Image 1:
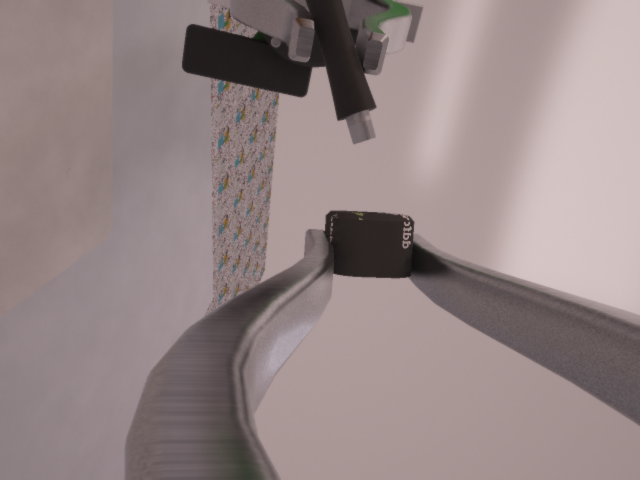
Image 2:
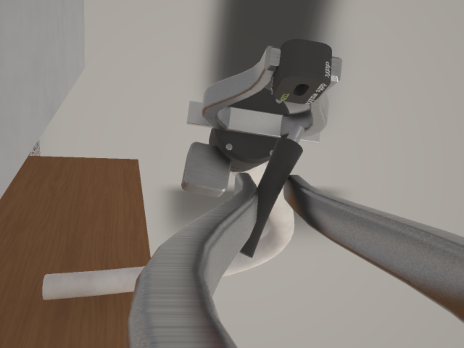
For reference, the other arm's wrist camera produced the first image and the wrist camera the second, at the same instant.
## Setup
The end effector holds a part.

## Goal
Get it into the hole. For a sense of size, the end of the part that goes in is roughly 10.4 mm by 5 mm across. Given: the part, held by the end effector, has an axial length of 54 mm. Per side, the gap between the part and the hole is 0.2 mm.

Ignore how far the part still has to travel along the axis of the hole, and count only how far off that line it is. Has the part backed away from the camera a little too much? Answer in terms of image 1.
Yes
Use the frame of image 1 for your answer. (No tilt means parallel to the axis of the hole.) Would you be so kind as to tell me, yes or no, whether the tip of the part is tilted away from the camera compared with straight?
Yes
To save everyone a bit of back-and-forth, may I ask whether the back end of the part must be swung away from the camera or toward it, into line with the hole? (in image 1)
Away
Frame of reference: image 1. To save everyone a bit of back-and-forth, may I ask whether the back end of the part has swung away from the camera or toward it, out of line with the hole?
Toward
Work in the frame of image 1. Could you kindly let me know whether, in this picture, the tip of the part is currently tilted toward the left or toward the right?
The tip is tilted toward the right.
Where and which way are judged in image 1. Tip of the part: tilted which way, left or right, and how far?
19.6° to the right
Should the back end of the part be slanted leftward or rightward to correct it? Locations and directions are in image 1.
It should be slanted rightward.
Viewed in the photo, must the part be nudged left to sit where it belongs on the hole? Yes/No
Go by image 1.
No
